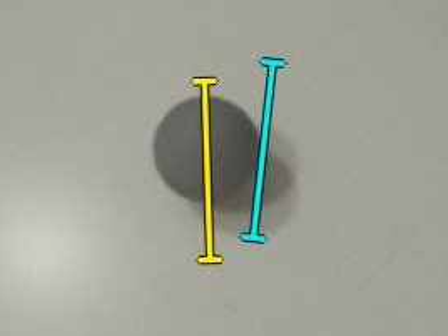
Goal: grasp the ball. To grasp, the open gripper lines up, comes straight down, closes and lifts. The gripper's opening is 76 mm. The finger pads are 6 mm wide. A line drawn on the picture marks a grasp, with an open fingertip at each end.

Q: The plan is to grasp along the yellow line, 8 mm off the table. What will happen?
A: It's held firmly, and lifts cleanly.
